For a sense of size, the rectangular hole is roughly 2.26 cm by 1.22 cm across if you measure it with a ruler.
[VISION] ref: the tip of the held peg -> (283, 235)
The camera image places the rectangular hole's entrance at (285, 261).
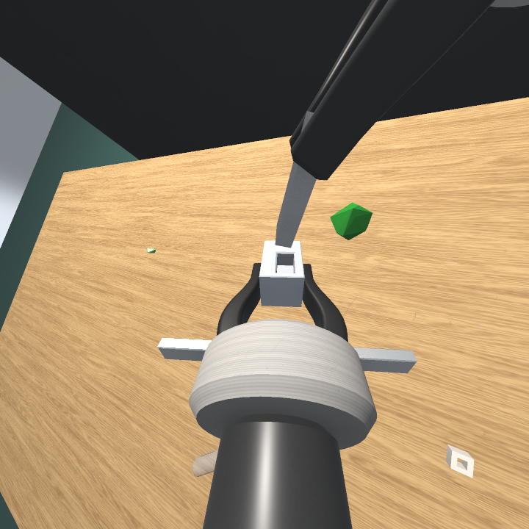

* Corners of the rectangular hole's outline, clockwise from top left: (277, 252), (294, 252), (295, 272), (276, 271)
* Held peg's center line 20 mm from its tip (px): (292, 207)
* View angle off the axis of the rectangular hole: 54°
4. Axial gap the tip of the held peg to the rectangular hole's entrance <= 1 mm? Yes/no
No
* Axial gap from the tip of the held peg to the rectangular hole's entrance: 21.8 mm
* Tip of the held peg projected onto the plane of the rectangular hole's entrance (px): (282, 264)
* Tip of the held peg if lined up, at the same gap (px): (286, 233)
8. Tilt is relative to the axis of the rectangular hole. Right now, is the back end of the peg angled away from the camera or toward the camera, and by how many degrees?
Toward the camera, 11 degrees
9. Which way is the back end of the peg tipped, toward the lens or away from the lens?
Toward the lens
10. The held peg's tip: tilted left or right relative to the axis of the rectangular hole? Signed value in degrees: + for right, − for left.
-13
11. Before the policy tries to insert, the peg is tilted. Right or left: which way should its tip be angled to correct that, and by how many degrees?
Right, 13 degrees
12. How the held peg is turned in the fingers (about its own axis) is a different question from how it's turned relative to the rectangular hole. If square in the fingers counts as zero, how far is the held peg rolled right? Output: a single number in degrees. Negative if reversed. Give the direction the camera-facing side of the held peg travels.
+1
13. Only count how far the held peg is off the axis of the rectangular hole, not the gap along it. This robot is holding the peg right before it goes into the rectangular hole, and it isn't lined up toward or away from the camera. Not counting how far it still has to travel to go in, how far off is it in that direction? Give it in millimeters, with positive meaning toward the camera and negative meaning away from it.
+2.7 mm
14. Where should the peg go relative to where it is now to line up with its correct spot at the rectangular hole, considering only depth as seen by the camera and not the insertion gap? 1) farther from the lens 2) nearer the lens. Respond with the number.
1
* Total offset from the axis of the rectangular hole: 3.3 mm
